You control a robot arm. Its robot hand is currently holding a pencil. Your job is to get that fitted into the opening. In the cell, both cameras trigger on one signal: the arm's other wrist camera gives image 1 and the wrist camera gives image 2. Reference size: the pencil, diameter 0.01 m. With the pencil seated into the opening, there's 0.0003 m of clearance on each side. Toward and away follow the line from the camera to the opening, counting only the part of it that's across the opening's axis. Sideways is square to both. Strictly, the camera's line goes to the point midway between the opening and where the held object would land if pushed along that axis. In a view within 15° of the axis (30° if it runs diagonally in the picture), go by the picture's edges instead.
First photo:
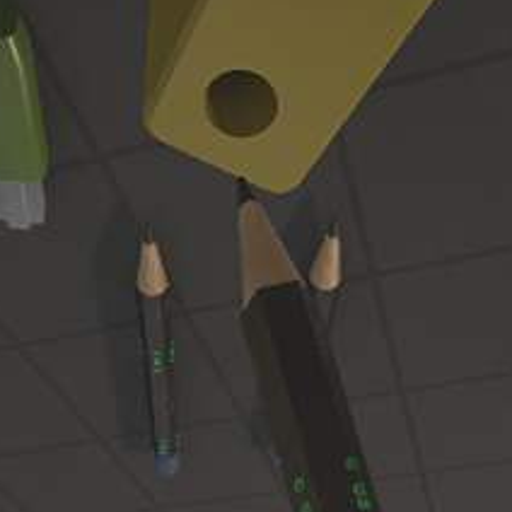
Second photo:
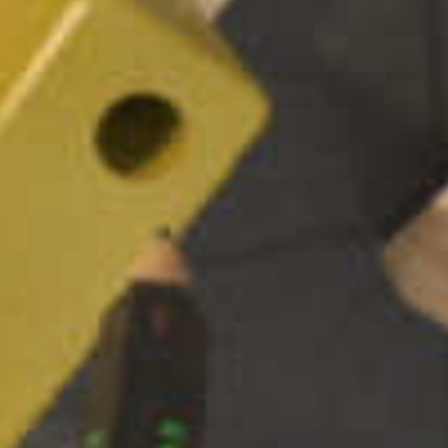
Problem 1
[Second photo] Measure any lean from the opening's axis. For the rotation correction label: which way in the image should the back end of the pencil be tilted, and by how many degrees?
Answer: Right, 12°

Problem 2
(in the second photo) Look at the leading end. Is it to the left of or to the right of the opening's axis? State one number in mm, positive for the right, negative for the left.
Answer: -2.3

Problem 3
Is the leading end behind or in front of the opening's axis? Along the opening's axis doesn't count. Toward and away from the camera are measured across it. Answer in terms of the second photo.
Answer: behind
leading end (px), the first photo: (240, 179)
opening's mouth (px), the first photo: (240, 105)
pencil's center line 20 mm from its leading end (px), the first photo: (276, 301)
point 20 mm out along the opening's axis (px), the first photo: (238, 219)
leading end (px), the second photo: (165, 231)
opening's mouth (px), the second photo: (141, 137)
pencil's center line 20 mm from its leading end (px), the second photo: (156, 318)
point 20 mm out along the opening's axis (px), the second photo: (179, 209)
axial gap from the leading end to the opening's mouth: 17.0 mm
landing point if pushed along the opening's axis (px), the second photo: (134, 168)
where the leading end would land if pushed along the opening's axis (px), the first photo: (242, 80)
